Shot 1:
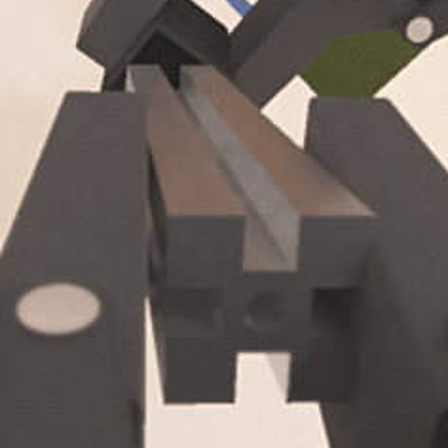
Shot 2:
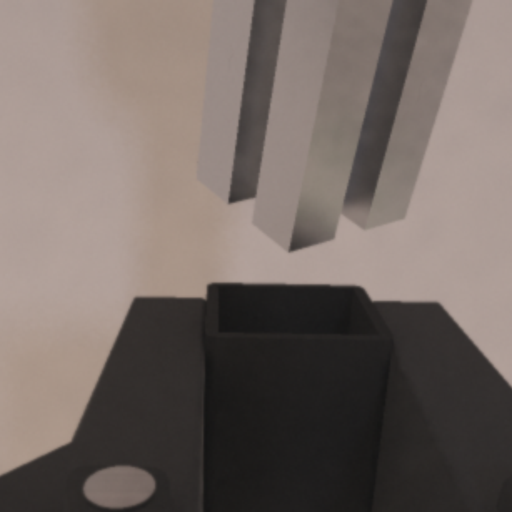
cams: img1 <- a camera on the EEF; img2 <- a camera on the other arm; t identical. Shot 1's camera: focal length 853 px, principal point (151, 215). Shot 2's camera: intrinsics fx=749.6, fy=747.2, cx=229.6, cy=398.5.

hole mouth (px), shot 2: (291, 308)
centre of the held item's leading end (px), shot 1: (168, 107)
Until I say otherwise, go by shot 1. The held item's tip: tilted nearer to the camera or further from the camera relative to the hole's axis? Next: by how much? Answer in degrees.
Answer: 17.8 deg further
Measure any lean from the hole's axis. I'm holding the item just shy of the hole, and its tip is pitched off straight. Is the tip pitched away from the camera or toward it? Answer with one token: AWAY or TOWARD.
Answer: AWAY
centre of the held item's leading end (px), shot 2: (299, 198)
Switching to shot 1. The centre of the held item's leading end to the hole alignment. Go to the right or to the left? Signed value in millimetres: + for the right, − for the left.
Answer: -1
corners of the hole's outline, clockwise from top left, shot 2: (218, 285), (353, 288), (379, 335), (218, 332)
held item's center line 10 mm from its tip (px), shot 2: (319, 99)
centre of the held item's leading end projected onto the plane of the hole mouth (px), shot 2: (292, 313)
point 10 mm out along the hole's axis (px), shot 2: (297, 216)
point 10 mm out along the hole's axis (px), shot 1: (162, 109)
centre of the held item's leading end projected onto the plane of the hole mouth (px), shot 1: (170, 79)
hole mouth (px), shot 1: (164, 85)
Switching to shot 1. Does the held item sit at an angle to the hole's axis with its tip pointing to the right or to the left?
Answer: left
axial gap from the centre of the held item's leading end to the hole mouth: 12 mm
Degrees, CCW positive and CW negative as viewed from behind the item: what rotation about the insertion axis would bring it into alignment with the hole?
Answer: -35.7°
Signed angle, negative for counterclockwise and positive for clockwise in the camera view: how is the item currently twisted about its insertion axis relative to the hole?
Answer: -35.7°
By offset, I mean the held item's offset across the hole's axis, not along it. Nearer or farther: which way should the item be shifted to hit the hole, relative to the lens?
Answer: Farther
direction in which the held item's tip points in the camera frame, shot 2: [-0.12, 0.73, 0.68]
